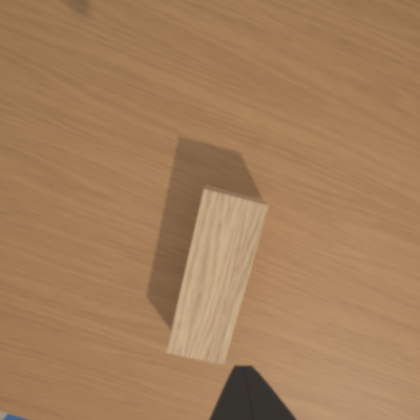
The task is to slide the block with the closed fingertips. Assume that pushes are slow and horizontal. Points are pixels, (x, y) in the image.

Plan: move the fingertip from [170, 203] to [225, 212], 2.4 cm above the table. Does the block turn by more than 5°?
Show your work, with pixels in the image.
In the image, it goes mostly right.
The center of mass is at [214, 275].
The push's line passes above the center of mass.
Pushing right, above the center of mass, turns it clockwise.
Answer: Yes
